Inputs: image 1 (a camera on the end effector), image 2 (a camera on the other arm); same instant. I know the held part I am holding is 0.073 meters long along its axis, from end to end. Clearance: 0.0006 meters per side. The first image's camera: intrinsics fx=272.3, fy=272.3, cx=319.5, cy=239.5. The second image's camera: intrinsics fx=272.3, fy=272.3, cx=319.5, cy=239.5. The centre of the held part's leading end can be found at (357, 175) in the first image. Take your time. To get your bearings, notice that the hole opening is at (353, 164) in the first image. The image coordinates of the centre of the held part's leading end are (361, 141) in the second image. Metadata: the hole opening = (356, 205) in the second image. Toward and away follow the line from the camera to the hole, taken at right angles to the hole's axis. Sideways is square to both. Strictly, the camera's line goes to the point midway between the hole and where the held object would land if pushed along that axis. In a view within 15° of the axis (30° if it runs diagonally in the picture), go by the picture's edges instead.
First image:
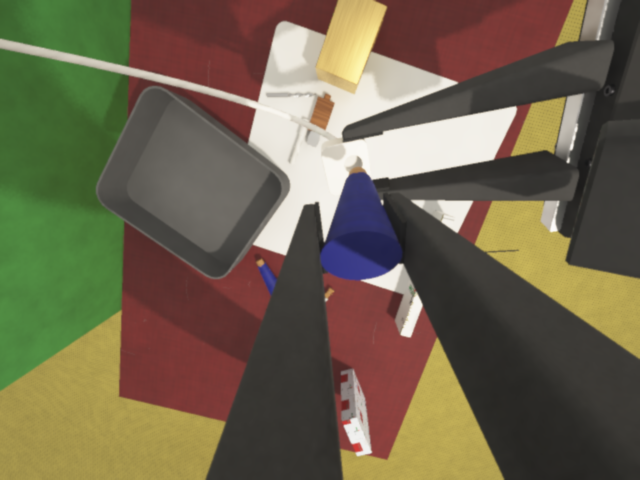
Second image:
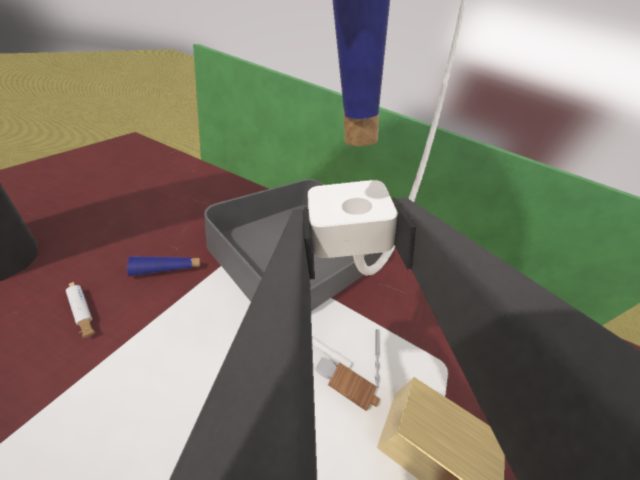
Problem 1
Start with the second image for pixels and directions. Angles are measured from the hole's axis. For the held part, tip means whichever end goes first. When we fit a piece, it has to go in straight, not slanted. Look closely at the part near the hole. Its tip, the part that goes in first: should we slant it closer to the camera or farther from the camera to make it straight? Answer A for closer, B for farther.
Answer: B
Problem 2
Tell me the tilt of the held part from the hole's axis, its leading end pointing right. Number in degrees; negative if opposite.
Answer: 0.7
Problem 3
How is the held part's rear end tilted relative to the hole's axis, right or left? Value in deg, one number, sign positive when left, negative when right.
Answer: 0.7
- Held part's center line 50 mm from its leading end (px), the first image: (359, 222)
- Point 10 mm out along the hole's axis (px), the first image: (355, 169)
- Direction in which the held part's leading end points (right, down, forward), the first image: [0.10, -0.55, 0.83]
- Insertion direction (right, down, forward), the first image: [0.01, -0.54, 0.84]
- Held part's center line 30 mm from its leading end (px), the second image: (360, 21)
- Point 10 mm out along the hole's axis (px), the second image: (356, 182)
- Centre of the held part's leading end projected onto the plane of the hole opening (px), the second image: (360, 206)
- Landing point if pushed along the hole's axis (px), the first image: (353, 162)
